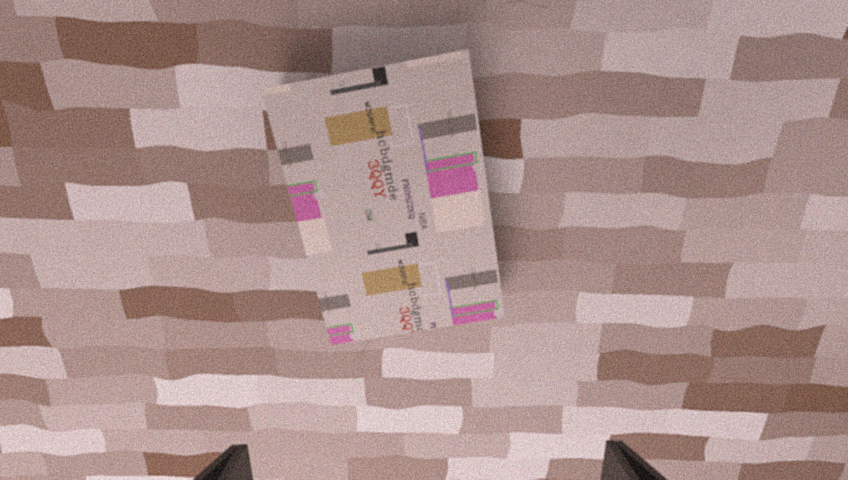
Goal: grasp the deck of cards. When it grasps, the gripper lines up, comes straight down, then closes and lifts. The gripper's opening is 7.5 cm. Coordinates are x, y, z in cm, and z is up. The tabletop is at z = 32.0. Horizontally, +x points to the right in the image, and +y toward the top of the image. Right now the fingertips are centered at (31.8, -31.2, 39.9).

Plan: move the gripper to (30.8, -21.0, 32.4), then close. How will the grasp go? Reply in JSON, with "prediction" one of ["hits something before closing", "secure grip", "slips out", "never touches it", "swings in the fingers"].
{"prediction": "never touches it"}
